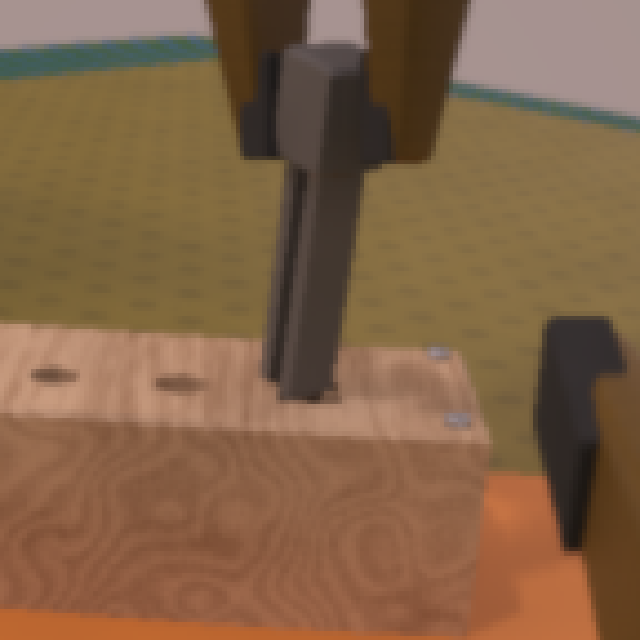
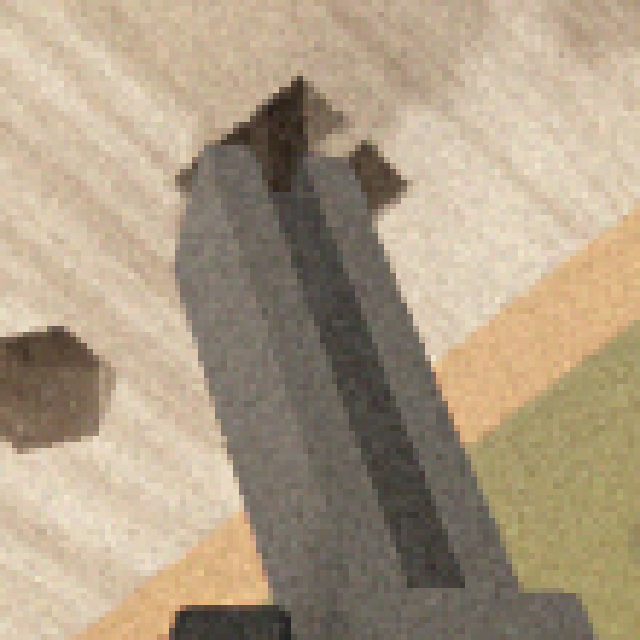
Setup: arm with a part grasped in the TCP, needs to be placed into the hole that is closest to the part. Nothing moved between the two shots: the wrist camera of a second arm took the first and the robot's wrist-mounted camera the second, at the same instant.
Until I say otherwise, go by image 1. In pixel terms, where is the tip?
x=295, y=384
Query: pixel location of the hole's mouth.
x=308, y=392
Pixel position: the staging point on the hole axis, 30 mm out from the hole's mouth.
x=320, y=235
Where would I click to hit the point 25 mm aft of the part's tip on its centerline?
x=312, y=262
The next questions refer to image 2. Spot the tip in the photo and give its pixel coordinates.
x=258, y=209
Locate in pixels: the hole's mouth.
x=292, y=185
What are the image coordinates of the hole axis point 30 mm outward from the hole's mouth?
x=324, y=447
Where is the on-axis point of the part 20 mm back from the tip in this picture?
x=323, y=395
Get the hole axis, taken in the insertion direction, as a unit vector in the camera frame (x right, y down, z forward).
[-0.13, -0.59, 0.80]
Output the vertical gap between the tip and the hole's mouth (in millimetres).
1.1
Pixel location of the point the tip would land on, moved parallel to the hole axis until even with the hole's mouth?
x=257, y=200
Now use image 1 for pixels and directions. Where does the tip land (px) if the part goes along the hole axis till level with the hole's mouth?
x=295, y=389
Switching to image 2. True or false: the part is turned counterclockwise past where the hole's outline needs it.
True
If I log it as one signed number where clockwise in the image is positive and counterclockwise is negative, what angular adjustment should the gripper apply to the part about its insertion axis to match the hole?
34°
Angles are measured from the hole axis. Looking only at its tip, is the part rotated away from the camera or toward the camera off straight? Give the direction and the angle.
Toward the camera, 6°
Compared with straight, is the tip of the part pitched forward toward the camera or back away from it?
The tip is pitched forward toward the camera.
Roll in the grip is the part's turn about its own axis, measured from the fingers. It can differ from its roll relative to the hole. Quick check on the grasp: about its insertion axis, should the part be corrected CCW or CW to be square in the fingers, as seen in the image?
CCW
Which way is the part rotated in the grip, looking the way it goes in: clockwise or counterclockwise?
clockwise
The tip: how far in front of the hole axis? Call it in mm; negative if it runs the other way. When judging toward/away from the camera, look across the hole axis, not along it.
-0.9
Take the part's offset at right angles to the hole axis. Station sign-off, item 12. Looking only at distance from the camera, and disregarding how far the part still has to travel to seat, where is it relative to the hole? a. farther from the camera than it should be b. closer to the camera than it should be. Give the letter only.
a
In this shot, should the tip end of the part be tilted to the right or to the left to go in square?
It should be tilted to the right.
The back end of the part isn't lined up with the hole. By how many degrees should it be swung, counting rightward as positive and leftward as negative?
-8°
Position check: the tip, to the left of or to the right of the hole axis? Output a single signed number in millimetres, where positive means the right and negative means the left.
-2.5
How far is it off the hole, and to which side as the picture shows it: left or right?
2.5 mm to the left
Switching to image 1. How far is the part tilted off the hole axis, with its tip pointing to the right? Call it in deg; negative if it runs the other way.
-3
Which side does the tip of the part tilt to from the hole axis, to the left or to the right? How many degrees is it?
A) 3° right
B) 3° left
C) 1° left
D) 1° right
B
